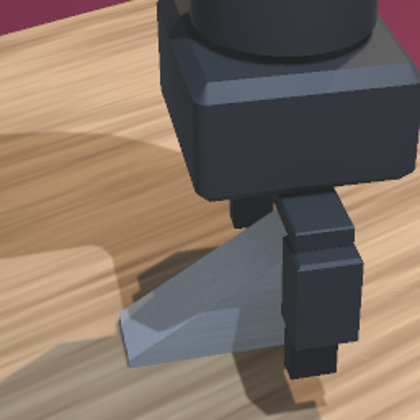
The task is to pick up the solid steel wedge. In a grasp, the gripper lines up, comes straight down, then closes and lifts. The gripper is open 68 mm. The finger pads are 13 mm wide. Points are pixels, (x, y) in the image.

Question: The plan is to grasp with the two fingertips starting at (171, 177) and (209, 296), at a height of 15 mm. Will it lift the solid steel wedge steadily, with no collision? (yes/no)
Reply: no
